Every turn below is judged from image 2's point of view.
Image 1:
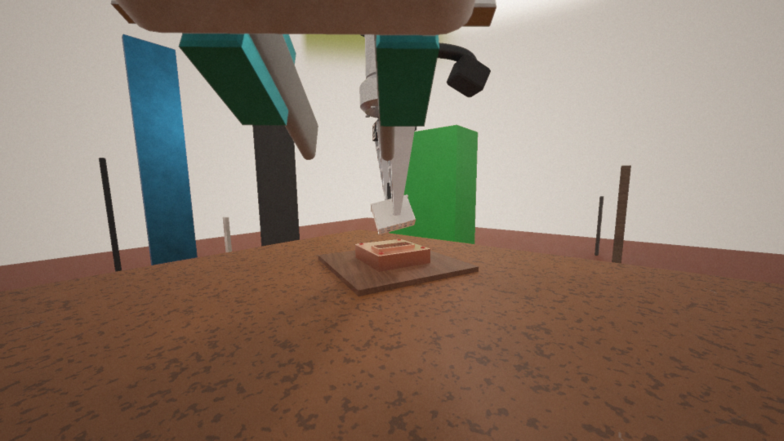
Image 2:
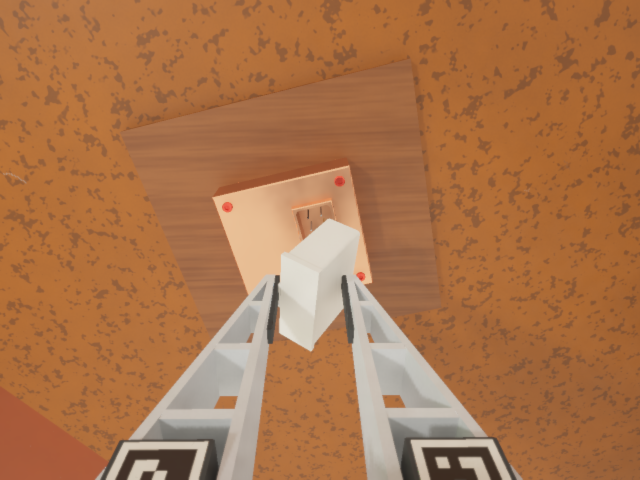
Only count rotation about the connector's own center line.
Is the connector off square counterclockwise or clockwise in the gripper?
Clockwise
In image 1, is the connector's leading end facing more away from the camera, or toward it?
Toward
